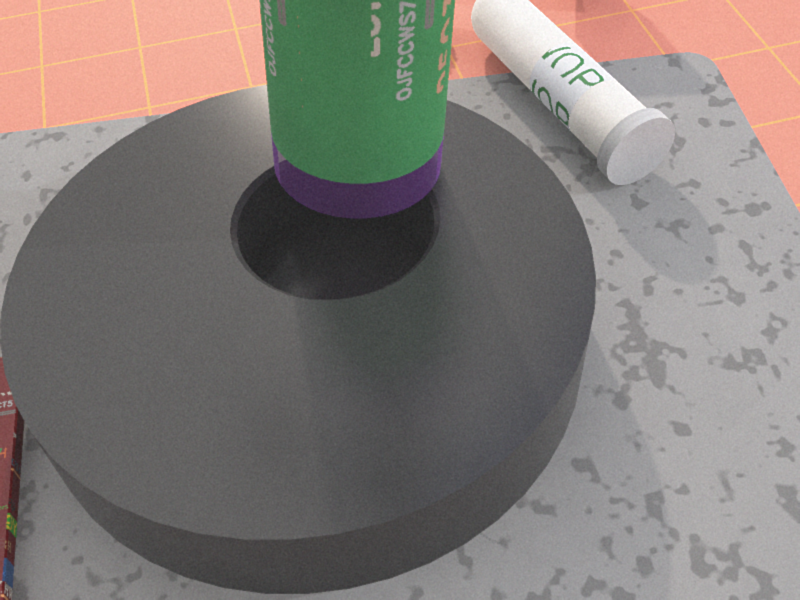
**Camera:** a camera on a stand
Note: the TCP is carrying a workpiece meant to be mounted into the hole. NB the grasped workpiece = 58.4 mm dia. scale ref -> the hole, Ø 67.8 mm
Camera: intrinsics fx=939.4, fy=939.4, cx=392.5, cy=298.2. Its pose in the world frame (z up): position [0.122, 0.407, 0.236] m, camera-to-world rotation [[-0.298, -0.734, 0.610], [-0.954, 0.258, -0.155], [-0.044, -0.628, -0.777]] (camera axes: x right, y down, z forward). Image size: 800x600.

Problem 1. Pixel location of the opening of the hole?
(335, 218)

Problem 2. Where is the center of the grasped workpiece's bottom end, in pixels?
(357, 164)

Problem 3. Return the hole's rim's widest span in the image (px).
198

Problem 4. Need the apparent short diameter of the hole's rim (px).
143

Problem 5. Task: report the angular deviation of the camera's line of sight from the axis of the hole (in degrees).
44

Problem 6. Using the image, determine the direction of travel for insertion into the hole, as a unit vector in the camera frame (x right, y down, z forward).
[0.04, 0.63, 0.78]

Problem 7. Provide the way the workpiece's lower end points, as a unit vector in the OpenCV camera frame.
[-0.03, 0.65, 0.76]

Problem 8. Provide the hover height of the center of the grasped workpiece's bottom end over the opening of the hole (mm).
4.4

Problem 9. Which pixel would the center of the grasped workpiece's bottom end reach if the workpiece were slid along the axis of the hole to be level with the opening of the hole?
(358, 173)

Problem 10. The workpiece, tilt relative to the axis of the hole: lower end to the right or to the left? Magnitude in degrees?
4° left

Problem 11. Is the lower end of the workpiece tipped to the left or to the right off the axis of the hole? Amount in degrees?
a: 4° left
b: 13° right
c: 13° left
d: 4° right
a

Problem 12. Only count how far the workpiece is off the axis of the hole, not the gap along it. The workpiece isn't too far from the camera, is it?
Yes, it is.

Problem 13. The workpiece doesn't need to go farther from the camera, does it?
No, it doesn't.

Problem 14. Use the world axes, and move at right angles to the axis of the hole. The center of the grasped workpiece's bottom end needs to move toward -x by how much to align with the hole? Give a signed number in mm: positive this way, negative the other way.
18.5

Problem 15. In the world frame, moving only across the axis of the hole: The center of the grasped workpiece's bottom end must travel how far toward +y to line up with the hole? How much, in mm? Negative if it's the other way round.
13.7

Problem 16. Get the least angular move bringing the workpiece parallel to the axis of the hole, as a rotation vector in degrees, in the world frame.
[-4, -1, 0]

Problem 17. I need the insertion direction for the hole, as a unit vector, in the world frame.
[0.00, 0.00, -1.00]
